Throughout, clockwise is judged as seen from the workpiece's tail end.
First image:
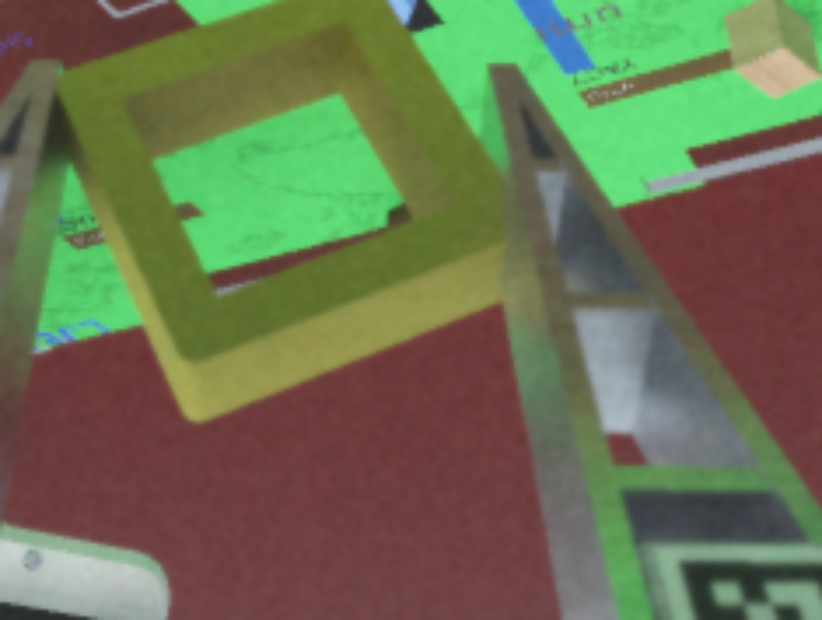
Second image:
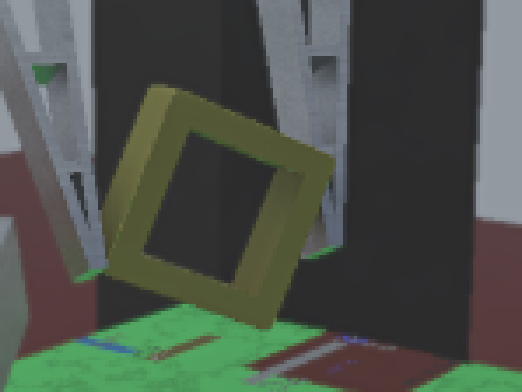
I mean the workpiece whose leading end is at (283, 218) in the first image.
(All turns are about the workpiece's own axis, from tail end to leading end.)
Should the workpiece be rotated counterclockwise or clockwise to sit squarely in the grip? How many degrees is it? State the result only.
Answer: 24.3° clockwise
